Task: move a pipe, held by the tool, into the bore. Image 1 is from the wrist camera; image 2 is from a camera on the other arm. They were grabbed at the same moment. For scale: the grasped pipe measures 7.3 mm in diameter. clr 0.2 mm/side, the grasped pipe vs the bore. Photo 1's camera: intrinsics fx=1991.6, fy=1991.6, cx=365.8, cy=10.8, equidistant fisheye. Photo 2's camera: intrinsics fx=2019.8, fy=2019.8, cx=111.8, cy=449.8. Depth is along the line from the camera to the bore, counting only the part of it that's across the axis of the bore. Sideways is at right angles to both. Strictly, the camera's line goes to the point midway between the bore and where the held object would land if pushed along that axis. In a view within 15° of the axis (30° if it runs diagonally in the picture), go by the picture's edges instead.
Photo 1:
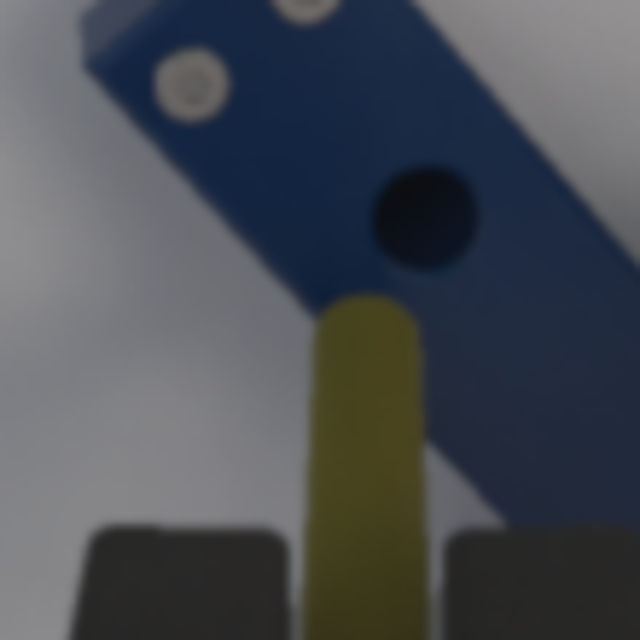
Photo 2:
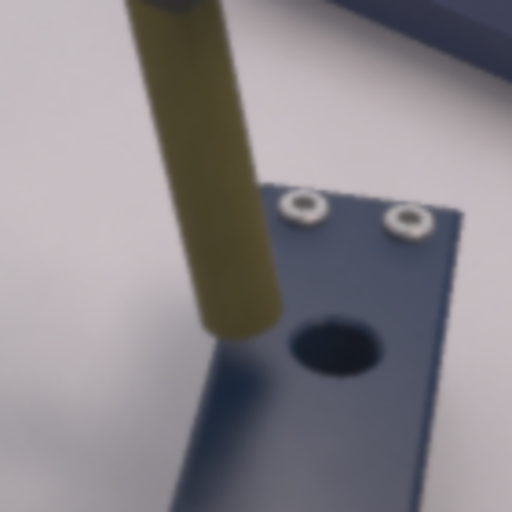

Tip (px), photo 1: (366, 342)
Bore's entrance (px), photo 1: (427, 222)
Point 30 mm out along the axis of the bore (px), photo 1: (523, 377)
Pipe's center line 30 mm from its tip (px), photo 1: (366, 614)
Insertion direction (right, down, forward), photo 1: [-0.15, -0.18, 0.97]
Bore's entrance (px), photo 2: (336, 345)
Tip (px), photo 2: (241, 313)
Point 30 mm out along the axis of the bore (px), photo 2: (371, 50)
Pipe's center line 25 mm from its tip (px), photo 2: (188, 69)
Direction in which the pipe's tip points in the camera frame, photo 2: [0.21, 0.72, 0.66]
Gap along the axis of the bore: 4 mm
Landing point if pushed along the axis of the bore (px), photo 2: (239, 348)
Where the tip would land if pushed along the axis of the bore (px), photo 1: (357, 322)
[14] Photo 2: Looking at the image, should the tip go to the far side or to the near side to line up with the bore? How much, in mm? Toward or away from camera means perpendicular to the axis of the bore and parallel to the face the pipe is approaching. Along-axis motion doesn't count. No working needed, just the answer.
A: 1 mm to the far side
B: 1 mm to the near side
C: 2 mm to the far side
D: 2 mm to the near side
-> C
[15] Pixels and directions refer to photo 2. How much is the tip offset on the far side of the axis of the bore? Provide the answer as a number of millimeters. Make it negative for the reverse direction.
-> -2
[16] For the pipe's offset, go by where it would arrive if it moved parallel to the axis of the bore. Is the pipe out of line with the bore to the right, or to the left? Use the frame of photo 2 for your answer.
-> left
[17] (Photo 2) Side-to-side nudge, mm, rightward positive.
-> 8 mm
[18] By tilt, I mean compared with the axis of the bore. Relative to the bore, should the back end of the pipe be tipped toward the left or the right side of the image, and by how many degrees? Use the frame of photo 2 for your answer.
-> Toward the right side, 13 degrees
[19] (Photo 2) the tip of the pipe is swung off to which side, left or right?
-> right
